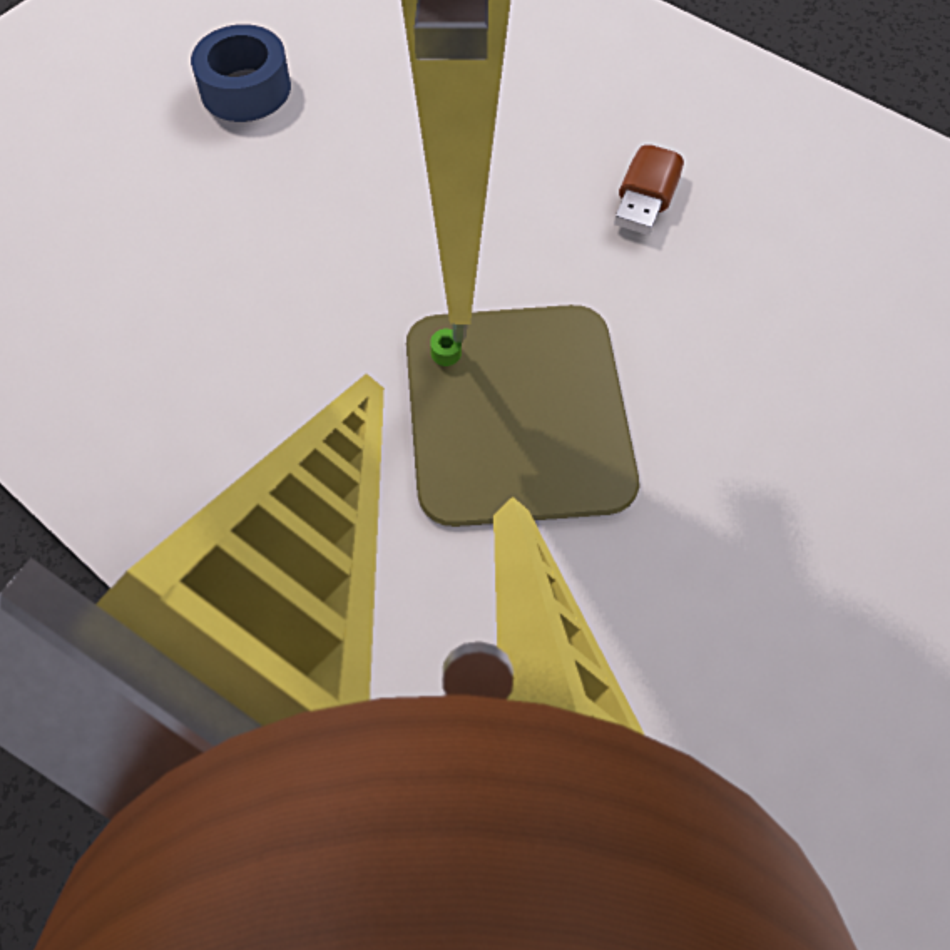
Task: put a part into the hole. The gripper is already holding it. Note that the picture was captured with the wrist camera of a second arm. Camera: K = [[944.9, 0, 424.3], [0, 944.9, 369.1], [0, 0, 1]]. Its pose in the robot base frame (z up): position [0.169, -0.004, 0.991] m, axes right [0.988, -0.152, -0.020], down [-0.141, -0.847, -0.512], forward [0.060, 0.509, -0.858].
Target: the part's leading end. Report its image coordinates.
(459, 336)
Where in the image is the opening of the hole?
(446, 342)
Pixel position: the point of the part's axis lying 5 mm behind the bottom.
(459, 330)
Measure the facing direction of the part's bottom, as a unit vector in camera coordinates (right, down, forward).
[0.01, 0.33, 0.94]
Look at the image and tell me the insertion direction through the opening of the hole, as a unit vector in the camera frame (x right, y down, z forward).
[0.02, 0.51, 0.86]
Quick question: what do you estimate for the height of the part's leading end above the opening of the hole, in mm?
1.7 mm
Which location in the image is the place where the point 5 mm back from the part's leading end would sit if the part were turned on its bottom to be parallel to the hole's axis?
(459, 327)
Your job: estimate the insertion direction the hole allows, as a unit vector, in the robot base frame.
[0.00, 0.00, -1.00]
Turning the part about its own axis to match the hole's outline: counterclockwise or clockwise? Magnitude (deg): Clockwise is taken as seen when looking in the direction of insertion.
Can't tell exactly from this view: probably between 11 degrees clockwise and 22 degrees counterclockwise. I'd look again from closer, or from another side.
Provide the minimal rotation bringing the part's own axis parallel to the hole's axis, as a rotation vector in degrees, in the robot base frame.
[-11, 1, 0]
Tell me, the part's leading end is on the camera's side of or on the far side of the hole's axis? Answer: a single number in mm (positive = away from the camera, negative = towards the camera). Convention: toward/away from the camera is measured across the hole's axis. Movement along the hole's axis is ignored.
0.7
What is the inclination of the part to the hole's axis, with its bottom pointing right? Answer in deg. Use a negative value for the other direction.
-1
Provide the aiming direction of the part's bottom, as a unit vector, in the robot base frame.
[0.02, 0.20, -0.98]
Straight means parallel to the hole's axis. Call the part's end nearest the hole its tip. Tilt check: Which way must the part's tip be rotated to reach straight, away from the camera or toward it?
The tip must be rotated 11° toward the camera.
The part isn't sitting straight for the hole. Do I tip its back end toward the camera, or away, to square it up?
Away
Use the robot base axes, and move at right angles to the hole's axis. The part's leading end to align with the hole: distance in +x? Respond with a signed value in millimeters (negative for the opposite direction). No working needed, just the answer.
-3.8
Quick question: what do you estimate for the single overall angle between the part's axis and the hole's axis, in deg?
11 degrees
